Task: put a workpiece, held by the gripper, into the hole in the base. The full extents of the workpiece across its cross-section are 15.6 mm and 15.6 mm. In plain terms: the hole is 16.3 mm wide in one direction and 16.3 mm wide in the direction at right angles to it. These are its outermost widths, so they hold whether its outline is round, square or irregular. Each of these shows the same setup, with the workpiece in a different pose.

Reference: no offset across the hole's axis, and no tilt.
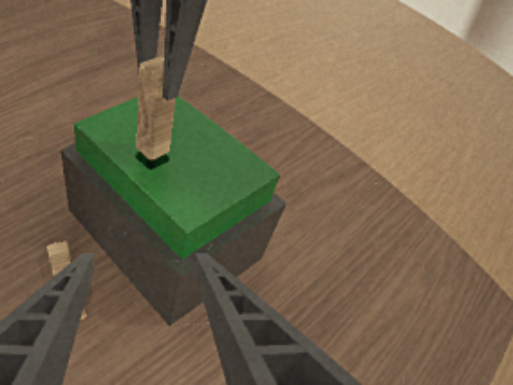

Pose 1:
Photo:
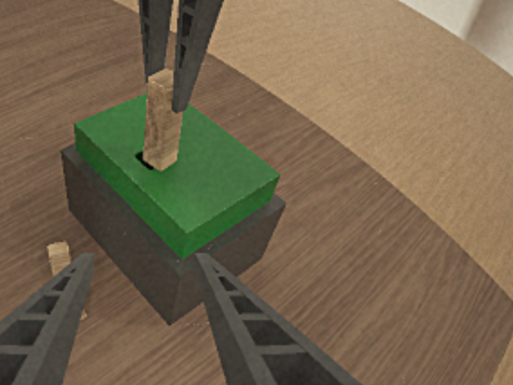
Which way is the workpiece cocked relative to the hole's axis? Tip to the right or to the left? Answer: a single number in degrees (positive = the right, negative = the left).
0

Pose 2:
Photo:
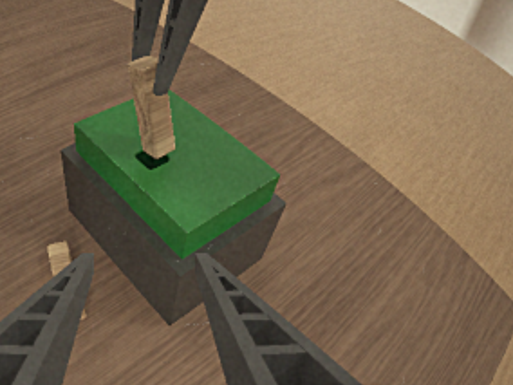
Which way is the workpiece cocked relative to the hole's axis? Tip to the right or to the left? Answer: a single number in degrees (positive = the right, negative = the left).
11

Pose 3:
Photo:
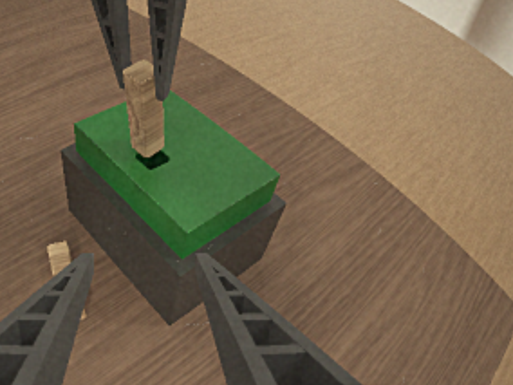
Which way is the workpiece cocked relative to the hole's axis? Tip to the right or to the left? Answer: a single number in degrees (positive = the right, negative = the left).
5

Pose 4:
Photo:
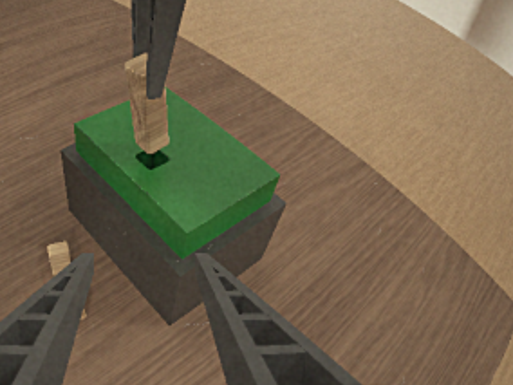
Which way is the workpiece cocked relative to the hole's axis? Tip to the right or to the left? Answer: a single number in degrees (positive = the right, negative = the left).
7

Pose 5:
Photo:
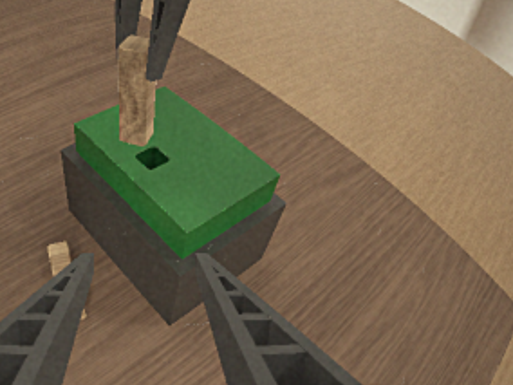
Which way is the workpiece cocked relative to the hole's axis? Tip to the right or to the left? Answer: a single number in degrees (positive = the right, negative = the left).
1

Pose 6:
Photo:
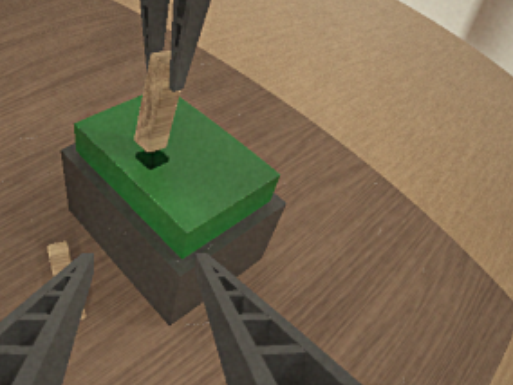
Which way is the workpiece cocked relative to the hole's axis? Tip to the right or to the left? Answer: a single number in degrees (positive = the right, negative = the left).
-7

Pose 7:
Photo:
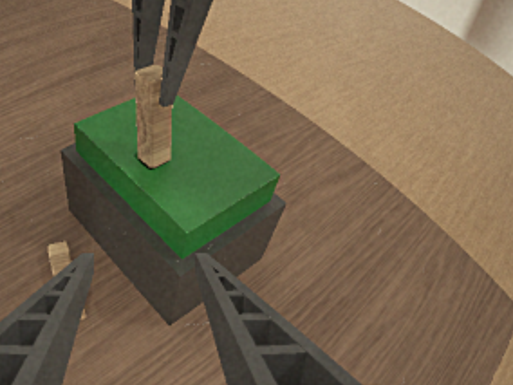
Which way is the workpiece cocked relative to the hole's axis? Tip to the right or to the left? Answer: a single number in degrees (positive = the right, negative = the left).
4
